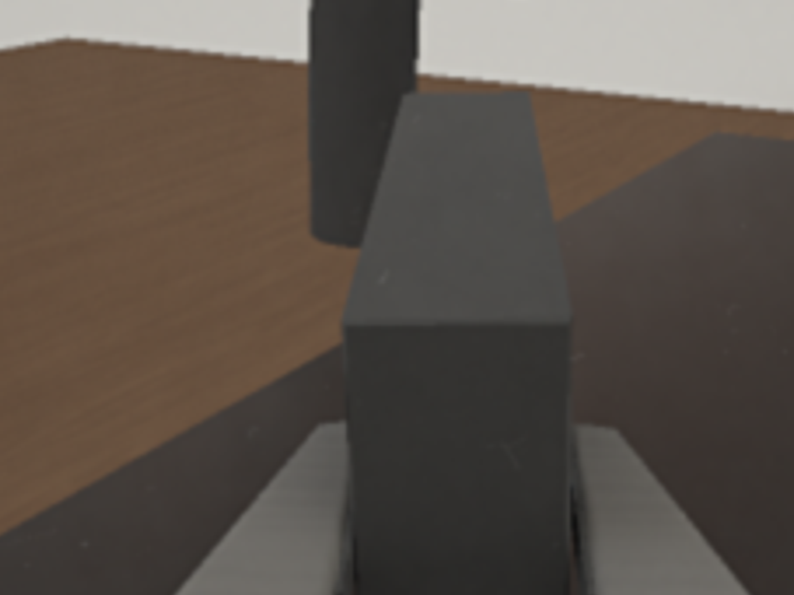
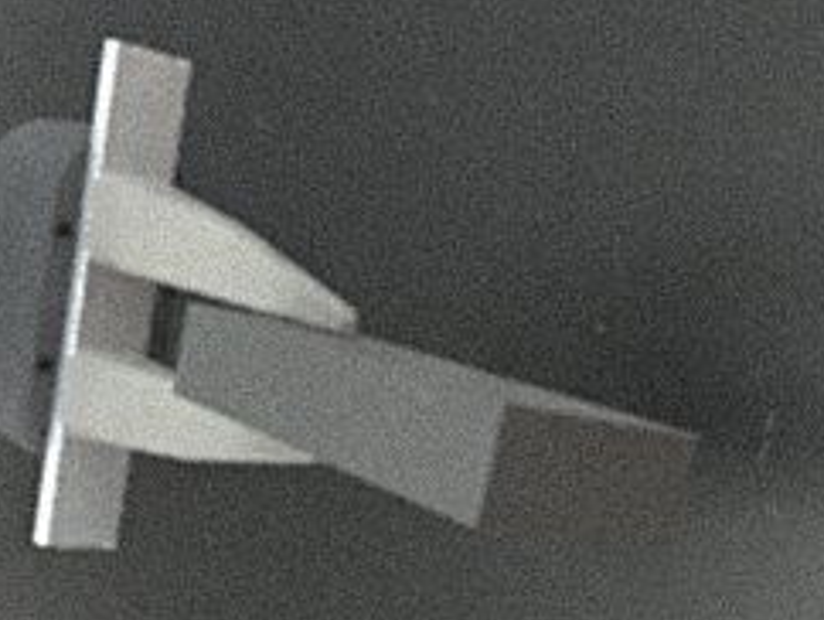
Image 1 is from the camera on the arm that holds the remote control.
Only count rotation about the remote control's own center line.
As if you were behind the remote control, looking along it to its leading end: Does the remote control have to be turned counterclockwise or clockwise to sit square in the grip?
Clockwise

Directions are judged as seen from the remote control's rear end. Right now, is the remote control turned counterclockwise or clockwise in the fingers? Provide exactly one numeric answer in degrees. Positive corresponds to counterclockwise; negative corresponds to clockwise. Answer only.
+2

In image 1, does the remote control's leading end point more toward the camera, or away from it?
Away

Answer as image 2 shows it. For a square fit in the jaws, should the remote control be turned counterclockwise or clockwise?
Counterclockwise
